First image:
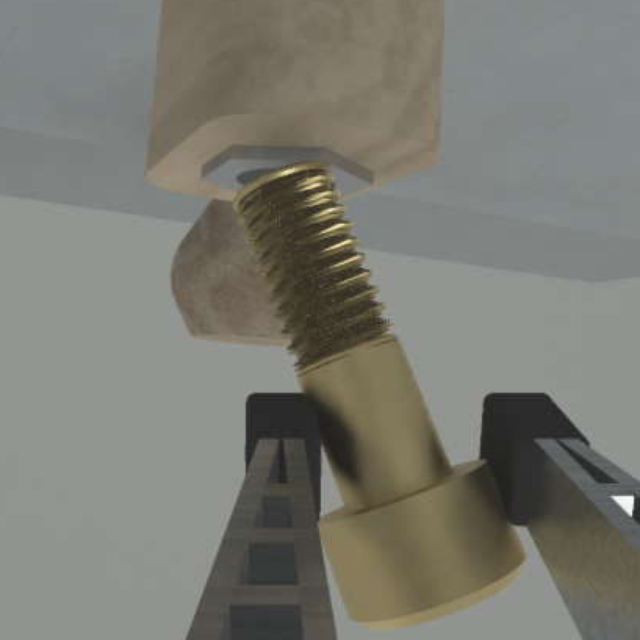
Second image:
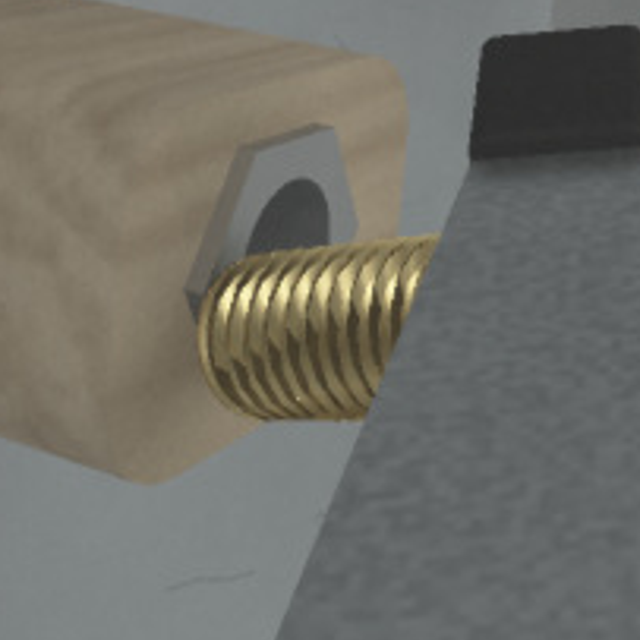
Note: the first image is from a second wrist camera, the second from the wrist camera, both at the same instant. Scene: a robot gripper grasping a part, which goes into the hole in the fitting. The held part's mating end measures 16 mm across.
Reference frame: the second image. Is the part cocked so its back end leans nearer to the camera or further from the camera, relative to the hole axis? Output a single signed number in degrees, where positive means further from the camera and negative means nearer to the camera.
-21
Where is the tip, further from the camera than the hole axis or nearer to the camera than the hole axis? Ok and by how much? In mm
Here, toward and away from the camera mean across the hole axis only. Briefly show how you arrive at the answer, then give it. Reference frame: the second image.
The second image: tip at (258, 337), hole at (287, 257)
The first image: tip at (279, 184), hole at (285, 182)
Let g be the gap along the axis, d the offset away from the second image's camera, and s the offset downward in the second image
s ≈ 8.1 mm
In the second image it looks -0.6 mm out along the axis: 0.87 g + 0.49 d - 0.01 s = -0.6
In the first image it looks -0.8 mm across the axis (right is positive): -0.73 d - 0.69 s = -0.8
Solving: g = 3.1 mm, d = -6.6 mm
Final answer: Nearer, 6.6 mm
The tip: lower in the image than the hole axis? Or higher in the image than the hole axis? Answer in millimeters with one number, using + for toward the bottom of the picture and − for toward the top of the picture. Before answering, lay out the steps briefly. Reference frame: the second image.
Tip at (258, 337), hole at (287, 257)
Gap along the axis ≈ 3.1 mm
Pushed straight in, it lands at (231, 329)
Its miss has a component of 84.0 px toward the bottom of the picture
Scale that way ≈ 10.43 px/mm
Offset = 84.0 / 10.43 = 8.1 mm
Final answer: 8.1
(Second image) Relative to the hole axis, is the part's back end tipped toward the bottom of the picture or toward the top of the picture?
Up
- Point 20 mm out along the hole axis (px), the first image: (277, 304)
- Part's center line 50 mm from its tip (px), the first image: (408, 513)
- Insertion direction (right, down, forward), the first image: [0.07, -0.98, 0.16]
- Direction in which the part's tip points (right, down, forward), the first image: [-0.34, -0.91, 0.24]
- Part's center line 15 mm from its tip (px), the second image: (369, 330)
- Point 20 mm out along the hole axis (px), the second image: (464, 304)
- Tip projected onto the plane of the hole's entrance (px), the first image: (281, 164)
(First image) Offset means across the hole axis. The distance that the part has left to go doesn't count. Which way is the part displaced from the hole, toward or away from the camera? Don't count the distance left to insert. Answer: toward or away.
toward
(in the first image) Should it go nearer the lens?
No
